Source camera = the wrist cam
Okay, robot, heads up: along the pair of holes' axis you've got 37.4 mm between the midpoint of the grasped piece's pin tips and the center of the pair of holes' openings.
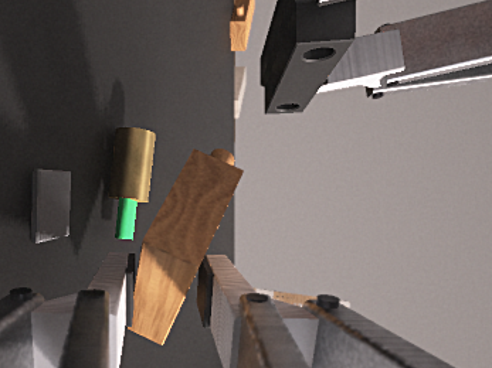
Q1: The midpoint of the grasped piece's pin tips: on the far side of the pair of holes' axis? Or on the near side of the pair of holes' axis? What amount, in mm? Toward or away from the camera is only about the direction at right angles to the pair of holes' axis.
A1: Near side, 6.9 mm
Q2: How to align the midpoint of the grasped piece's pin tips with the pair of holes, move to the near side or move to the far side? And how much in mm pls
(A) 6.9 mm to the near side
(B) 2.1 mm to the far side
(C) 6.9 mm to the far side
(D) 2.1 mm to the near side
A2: C
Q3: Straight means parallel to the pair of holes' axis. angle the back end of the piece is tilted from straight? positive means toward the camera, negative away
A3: +36°
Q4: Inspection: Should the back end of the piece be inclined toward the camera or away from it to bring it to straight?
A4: The back end should be inclined 36° away from the camera.
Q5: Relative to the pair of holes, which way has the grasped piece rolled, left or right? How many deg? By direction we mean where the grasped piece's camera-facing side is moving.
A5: Right, 7°
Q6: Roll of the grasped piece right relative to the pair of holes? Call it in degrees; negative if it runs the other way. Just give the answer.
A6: 7
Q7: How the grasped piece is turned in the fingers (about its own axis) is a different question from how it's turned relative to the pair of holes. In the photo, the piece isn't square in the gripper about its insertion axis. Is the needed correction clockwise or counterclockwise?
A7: Counterclockwise
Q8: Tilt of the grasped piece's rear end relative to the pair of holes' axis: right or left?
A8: Left
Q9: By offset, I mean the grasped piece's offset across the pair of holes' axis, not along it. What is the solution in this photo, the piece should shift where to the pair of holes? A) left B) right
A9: B
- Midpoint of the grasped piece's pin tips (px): [205, 202]
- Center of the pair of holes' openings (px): [300, 85]
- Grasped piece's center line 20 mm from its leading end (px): [182, 248]
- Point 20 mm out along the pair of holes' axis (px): [300, 147]
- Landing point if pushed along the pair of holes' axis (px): [204, 87]
